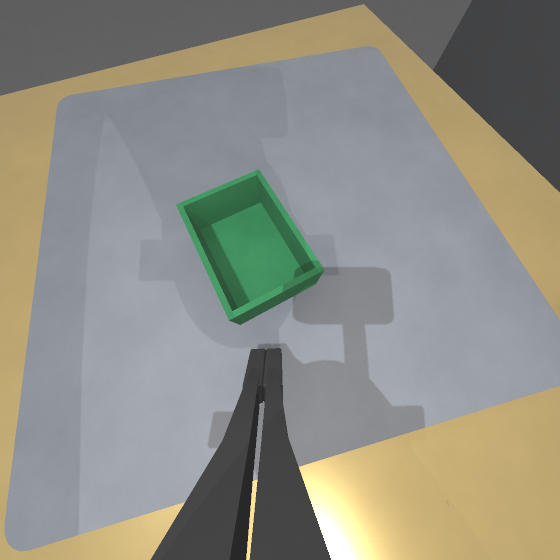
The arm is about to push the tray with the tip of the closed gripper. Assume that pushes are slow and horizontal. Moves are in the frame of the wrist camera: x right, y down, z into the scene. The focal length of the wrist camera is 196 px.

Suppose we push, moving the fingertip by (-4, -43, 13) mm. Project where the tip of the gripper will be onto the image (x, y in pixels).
(262, 289)

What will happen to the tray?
It slides along with almost no turn.

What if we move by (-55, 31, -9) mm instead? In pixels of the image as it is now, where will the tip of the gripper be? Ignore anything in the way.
(175, 413)

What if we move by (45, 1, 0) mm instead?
(335, 358)

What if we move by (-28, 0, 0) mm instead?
(223, 356)

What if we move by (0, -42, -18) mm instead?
(264, 293)

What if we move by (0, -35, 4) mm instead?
(266, 302)

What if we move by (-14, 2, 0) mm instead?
(244, 359)
